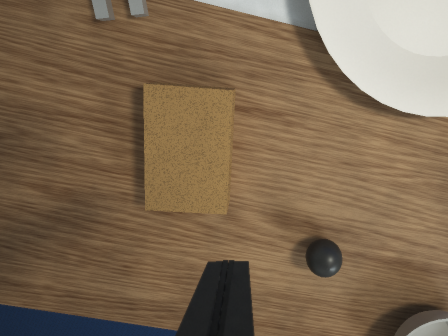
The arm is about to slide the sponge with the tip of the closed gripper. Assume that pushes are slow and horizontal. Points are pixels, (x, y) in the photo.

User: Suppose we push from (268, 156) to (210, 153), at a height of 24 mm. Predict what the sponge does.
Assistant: It slides along with almost no turn.
